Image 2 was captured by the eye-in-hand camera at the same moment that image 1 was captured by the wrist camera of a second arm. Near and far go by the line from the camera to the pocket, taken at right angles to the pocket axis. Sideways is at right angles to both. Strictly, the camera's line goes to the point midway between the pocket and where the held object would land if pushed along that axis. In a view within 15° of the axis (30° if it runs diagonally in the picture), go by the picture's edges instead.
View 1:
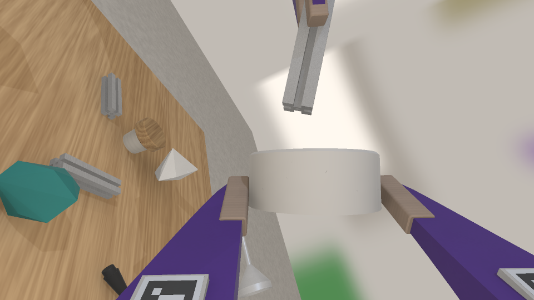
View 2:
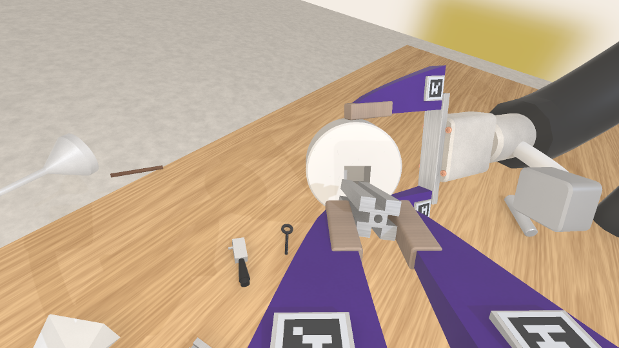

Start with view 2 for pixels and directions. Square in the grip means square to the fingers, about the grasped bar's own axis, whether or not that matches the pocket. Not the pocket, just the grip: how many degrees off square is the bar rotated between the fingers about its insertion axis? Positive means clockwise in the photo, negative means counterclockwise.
8°
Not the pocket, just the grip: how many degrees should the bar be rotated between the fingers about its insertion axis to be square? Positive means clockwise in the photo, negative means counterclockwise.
-8°
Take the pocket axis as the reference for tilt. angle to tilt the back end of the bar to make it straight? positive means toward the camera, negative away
-11°
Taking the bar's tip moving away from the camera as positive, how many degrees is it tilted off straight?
11°
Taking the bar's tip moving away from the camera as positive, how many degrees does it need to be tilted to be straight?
-11°
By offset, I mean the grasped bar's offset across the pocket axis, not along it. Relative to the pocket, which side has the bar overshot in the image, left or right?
Left
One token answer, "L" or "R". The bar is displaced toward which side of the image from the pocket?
L
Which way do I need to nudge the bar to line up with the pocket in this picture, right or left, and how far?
Right, 5.9 mm
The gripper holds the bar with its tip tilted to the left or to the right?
The tip is tilted to the left.
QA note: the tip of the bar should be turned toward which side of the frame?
Right
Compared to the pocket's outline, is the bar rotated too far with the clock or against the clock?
with
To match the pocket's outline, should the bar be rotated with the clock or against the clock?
against
